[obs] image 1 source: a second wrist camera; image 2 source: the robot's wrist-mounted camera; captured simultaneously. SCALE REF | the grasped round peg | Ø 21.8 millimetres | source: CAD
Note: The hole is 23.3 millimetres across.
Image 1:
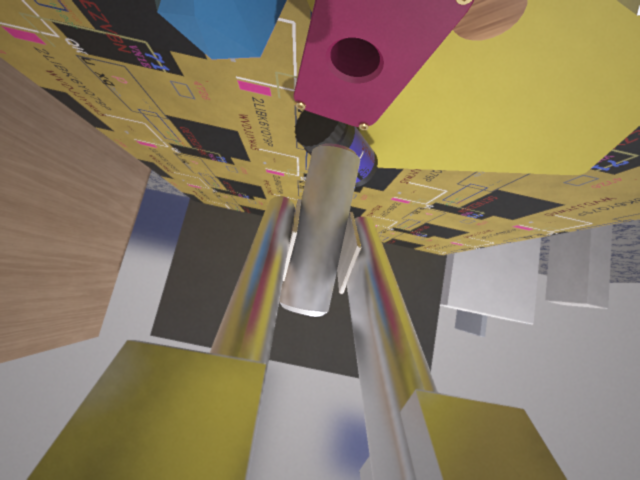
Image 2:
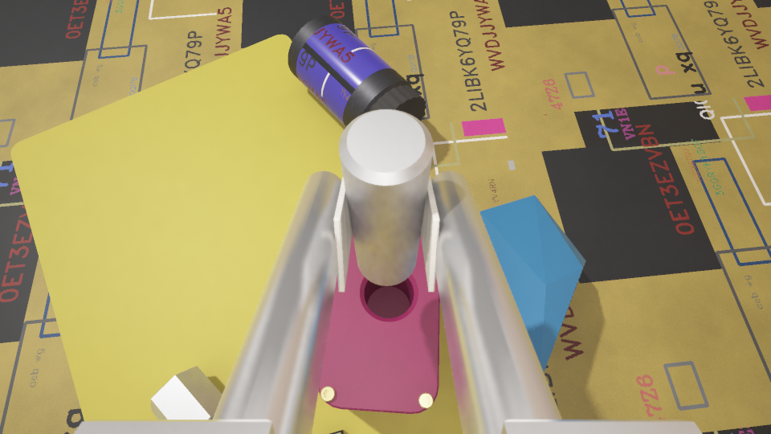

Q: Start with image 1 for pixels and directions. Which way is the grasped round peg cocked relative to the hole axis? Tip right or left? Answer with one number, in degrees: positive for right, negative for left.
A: 0.3
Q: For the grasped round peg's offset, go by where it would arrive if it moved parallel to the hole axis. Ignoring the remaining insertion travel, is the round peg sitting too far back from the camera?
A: Yes.
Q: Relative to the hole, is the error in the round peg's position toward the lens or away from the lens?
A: Away from the lens
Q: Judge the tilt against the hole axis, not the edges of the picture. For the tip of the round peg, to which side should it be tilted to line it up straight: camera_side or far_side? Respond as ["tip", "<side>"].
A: ["tip", "far_side"]
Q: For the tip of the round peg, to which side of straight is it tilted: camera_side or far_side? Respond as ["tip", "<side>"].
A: ["tip", "camera_side"]
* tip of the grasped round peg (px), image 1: (337, 152)
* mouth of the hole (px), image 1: (354, 62)
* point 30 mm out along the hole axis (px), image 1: (341, 121)
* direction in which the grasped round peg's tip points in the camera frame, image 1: [0.21, -0.97, 0.08]
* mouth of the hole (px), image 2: (389, 292)
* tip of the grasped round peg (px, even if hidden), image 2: (386, 259)
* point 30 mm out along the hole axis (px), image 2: (389, 274)
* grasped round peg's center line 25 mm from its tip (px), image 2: (386, 229)
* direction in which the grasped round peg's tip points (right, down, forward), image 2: [0.00, 0.47, 0.88]
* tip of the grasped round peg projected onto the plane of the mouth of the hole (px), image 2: (386, 288)
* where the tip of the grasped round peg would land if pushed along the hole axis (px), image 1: (355, 65)
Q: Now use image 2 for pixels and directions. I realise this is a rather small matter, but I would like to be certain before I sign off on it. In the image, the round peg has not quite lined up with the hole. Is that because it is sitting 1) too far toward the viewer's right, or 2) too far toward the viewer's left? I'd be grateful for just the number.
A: 2
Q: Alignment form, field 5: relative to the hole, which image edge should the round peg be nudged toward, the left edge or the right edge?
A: Right edge
